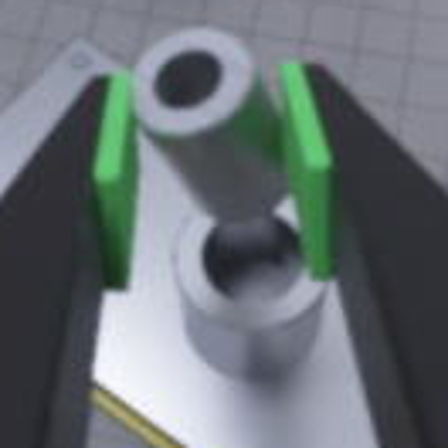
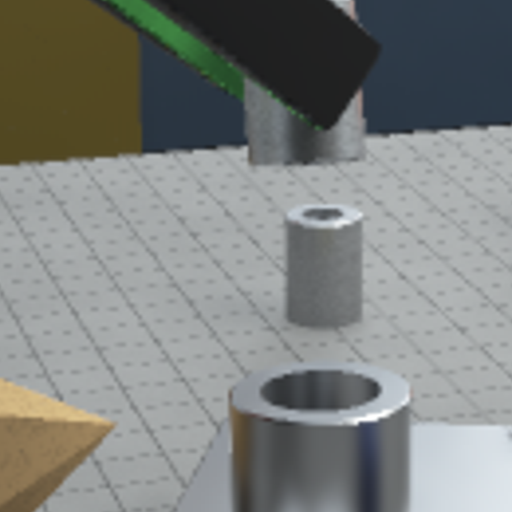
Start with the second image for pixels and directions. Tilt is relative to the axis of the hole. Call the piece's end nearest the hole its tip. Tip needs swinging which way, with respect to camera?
Away from the camera.
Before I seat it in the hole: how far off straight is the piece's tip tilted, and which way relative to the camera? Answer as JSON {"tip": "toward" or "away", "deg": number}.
{"tip": "toward", "deg": 17.1}
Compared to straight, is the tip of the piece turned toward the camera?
Yes
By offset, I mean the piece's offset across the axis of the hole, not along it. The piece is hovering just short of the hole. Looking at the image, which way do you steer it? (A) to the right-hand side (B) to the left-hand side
A
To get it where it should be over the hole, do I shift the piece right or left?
right
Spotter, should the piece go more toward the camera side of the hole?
Yes
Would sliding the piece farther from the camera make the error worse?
Yes
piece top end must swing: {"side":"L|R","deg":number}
{"side":"R","deg":3.8}
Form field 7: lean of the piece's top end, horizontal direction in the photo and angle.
Left, 3.8°
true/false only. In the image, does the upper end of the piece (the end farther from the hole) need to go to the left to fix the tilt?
false
